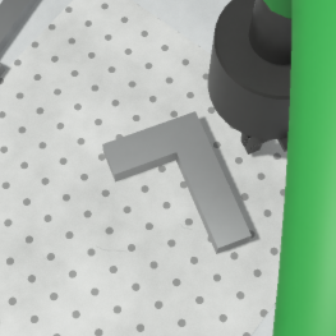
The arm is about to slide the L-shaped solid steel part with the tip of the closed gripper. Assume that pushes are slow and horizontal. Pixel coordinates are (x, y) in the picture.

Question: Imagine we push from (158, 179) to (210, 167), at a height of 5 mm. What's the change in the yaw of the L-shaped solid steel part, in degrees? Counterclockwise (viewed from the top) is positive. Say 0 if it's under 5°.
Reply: 0
